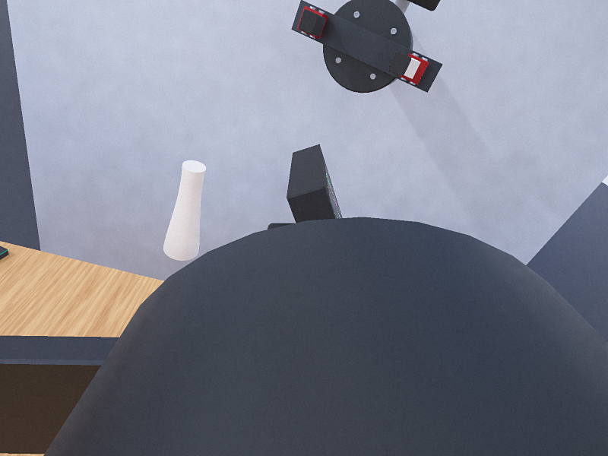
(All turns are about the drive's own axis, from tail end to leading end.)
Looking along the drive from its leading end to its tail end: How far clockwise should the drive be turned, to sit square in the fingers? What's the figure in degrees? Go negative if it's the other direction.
-18.5

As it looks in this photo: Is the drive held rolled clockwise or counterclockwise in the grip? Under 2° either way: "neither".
counterclockwise
